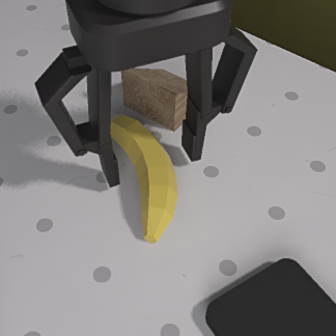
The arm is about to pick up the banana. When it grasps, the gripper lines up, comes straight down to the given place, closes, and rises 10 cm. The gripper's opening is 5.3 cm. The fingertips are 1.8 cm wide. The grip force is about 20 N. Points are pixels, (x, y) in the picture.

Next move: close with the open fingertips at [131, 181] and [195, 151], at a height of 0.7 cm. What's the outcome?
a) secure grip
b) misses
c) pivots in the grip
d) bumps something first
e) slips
a
